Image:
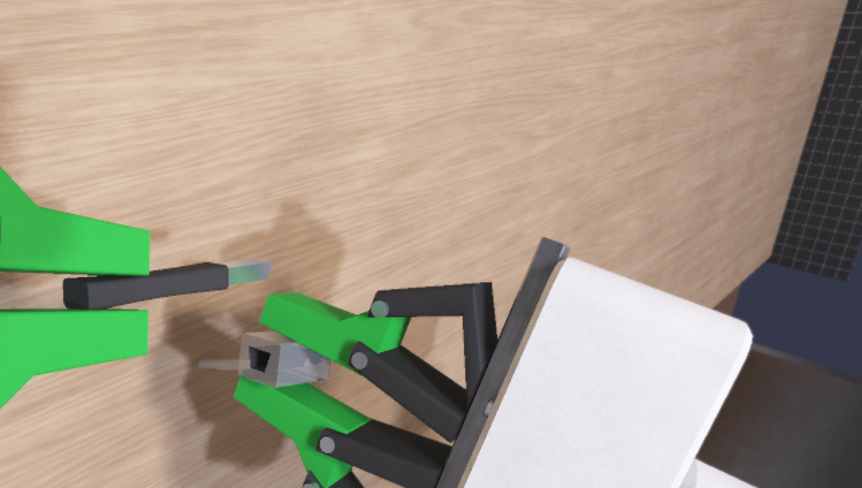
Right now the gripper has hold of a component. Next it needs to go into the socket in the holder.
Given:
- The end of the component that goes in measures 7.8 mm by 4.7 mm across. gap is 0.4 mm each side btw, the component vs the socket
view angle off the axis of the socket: 48.0°
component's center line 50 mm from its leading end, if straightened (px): (81, 261)

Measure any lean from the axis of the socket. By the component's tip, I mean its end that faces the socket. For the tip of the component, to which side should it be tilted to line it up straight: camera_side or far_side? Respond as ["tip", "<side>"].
["tip", "camera_side"]

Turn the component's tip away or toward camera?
toward
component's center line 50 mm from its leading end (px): (91, 293)

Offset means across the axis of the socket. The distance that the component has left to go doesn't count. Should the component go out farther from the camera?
Yes
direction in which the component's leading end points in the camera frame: [0.59, -0.12, 0.80]

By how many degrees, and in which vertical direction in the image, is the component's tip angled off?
7.7° up

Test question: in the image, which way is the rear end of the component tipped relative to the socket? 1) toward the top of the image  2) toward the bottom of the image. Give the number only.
2
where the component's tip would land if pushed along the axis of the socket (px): (284, 270)
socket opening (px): (258, 360)
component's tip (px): (261, 269)
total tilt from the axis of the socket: 8.4°
